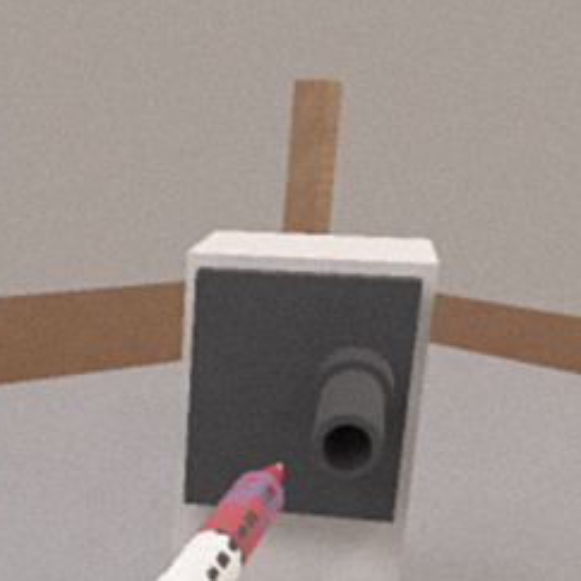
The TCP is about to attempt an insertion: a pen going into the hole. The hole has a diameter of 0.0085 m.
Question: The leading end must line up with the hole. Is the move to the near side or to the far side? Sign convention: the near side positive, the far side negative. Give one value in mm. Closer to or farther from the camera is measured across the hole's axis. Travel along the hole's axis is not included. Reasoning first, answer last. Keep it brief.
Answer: Leading end at [279, 465], hole at [346, 447]
Gap along the axis ≈ 8.0 mm
Pushed straight in, it lands at [283, 453]
Its miss has a component of 16.3 px to the far side
Scale that way ≈ 5.56 px/mm
Offset = 16.3 / 5.56 = 2.9 mm
So: +2.9

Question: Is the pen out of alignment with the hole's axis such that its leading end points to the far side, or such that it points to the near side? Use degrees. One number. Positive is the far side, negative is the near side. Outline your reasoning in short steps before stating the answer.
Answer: Leading end at [279, 465]
50 mm back along its center line: [206, 568]
If it were straight, that would be at [248, 572]
The difference has a component of 4.7 px to the far side
At about 7.05 px/mm, that's 4.7 / 7.05 = 0.7 mm
Its rear end leans asin(0.7 / 50) = 1° that way, so its leading end points to the near side
So: -1

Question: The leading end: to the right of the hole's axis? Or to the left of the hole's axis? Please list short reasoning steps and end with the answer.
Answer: Leading end at [279, 465], hole at [346, 447]
Gap along the axis ≈ 8.0 mm
Pushed straight in, it lands at [283, 453]
Its miss has a component of 61.2 px left
Scale that way ≈ 5.84 px/mm
Offset = 61.2 / 5.84 = 10.5 mm
So: Left

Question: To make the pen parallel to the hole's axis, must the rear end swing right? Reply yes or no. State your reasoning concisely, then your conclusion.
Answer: Leading end at [279, 465]
50 mm back along its center line: [206, 568]
If it were straight, that would be at [248, 572]
The difference has a component of 42.2 px left
At about 7.68 px/mm, that's 42.2 / 7.68 = 5.5 mm
Its rear end leans asin(5.5 / 50) = 6° that way, so its leading end points right
So: Yes

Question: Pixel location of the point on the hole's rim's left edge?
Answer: [322, 443]

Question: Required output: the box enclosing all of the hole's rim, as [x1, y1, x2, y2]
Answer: [321, 423, 372, 471]

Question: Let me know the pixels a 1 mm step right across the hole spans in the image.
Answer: 5.9

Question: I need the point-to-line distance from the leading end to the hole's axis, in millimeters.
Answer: 10.9 mm
